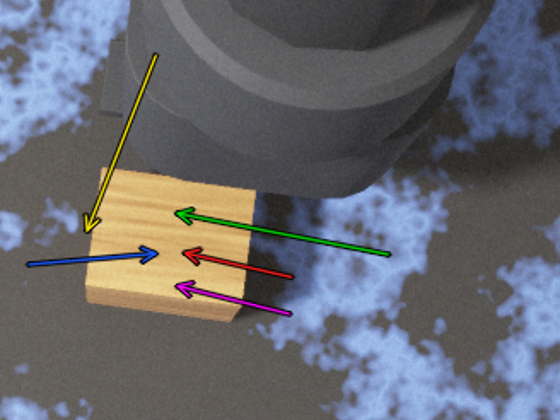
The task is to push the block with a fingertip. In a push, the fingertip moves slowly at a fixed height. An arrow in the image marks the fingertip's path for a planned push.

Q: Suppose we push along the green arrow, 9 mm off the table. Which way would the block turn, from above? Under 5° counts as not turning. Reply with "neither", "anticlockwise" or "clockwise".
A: anticlockwise

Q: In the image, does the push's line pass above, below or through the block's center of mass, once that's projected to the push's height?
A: Above it

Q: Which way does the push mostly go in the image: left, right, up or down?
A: left
